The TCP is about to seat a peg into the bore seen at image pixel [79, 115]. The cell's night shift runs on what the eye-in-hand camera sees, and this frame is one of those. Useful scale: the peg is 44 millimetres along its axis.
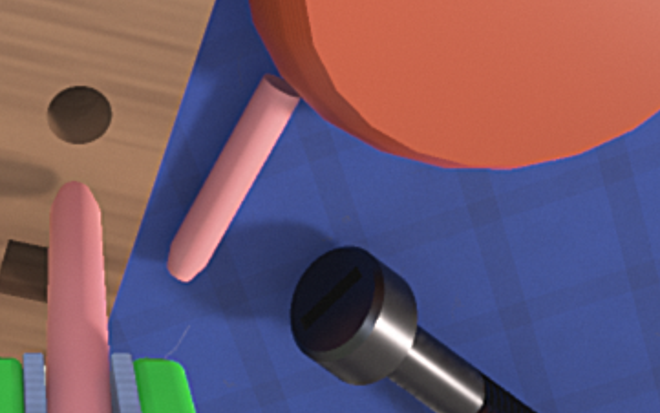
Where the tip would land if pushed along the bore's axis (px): (72, 183)
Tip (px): (74, 195)
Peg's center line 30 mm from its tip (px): (77, 344)
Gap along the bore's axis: 3.3 mm
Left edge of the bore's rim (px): (47, 120)
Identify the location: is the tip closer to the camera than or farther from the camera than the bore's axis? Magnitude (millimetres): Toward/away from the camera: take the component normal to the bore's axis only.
Farther, 11.5 mm
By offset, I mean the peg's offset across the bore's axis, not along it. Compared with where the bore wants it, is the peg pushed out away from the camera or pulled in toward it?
Pushed out
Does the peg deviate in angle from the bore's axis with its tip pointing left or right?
Right
